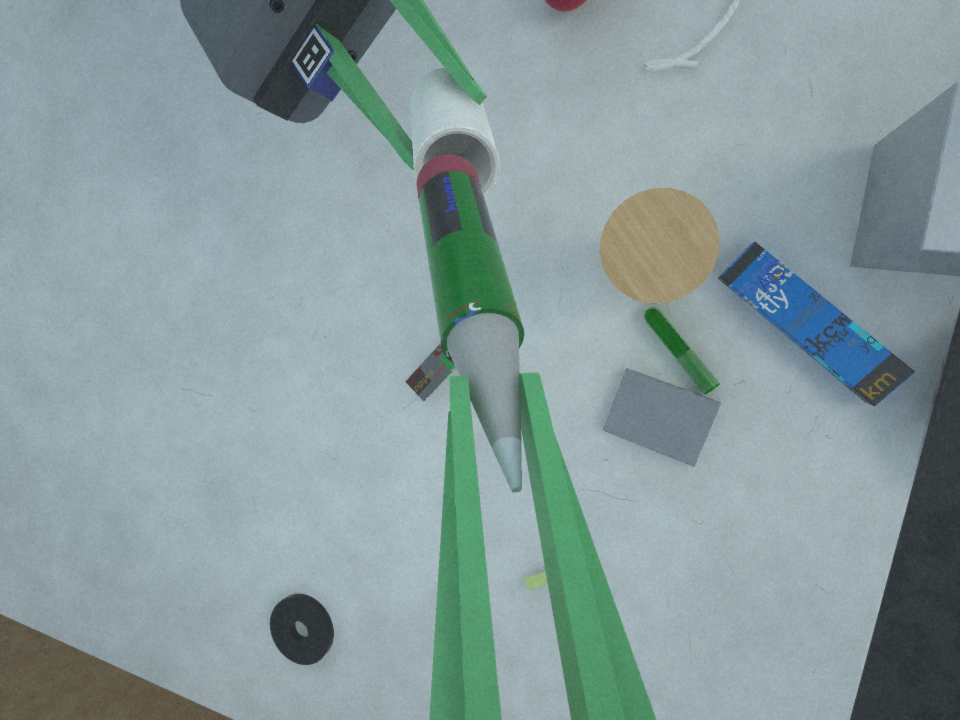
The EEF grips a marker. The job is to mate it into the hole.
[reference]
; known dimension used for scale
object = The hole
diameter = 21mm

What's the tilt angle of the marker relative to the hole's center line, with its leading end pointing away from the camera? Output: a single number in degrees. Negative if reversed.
-3.3
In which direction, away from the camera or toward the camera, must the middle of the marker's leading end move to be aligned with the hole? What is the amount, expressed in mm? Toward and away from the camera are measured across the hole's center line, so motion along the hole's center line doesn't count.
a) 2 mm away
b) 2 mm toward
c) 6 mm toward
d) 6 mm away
a
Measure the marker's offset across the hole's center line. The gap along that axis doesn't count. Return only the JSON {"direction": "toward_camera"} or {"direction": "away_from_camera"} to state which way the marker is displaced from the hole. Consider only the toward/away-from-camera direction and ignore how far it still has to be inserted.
{"direction": "toward_camera"}
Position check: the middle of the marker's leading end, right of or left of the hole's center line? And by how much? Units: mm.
left, 3 mm
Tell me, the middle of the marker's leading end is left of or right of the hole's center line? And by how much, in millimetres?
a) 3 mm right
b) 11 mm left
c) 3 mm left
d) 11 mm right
c
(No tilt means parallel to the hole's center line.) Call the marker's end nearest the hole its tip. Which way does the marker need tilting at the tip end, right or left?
Right
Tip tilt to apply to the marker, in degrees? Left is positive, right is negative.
-2.4°
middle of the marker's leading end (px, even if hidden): (447, 182)
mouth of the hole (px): (457, 169)
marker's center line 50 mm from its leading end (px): (473, 297)
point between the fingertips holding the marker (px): (492, 382)
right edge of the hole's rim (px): (491, 164)
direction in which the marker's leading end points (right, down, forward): [-0.16, -0.73, 0.66]
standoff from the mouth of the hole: 11 mm
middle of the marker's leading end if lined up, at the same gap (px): (460, 186)
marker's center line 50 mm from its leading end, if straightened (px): (462, 288)
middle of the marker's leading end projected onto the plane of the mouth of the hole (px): (444, 165)
